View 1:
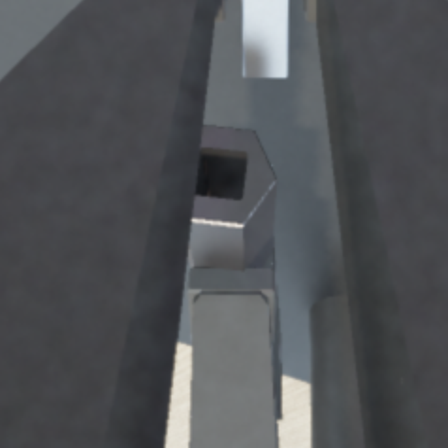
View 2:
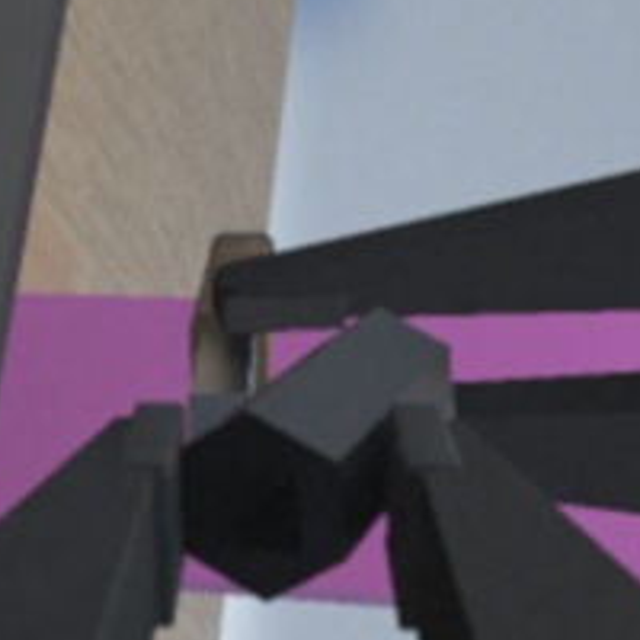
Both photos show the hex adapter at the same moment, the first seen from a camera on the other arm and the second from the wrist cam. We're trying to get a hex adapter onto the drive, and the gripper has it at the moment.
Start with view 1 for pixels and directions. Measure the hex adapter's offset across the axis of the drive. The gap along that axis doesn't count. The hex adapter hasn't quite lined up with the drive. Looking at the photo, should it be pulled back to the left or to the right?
It should be pulled back to the right.

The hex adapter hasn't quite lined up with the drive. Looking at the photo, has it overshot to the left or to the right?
It has overshot to the left.

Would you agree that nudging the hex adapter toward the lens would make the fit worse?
Yes

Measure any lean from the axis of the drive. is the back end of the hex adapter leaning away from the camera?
yes
